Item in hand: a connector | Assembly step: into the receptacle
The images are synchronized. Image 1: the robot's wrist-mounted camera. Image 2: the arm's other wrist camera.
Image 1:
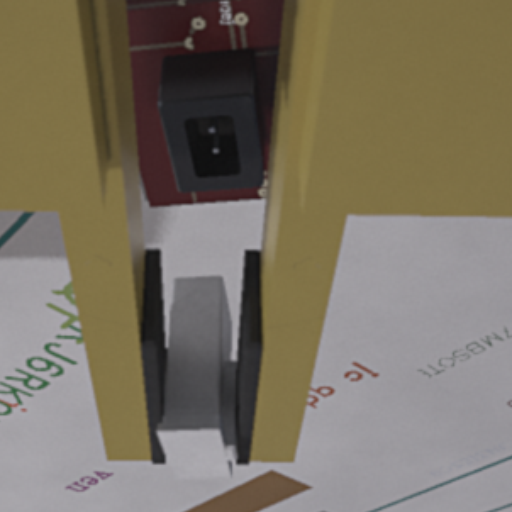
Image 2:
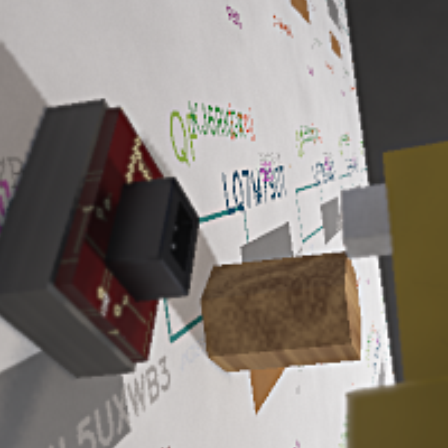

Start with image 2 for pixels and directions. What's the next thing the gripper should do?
Shift the connector 1.4 mm toward the top of the picture and 1.1 mm further from the camera. Then slide it straight in.

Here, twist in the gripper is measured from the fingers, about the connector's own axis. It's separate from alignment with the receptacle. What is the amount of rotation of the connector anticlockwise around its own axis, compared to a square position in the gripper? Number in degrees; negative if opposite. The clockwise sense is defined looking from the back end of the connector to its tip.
+8
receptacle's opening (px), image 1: (213, 147)
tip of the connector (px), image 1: (203, 301)
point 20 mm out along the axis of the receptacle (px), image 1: (208, 248)
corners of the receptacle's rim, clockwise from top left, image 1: (182, 118), (232, 114), (242, 174), (195, 178)
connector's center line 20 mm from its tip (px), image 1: (197, 433)
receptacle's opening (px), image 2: (182, 236)
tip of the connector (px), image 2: (343, 224)
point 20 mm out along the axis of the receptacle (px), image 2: (285, 223)
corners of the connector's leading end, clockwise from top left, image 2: (339, 188), (346, 210), (348, 261), (341, 239)
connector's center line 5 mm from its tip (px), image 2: (371, 220)
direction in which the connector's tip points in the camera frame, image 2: [-0.98, 0.13, 0.13]
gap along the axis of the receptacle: 30.8 mm
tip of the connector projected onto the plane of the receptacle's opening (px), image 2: (180, 243)
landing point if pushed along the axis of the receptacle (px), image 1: (211, 138)
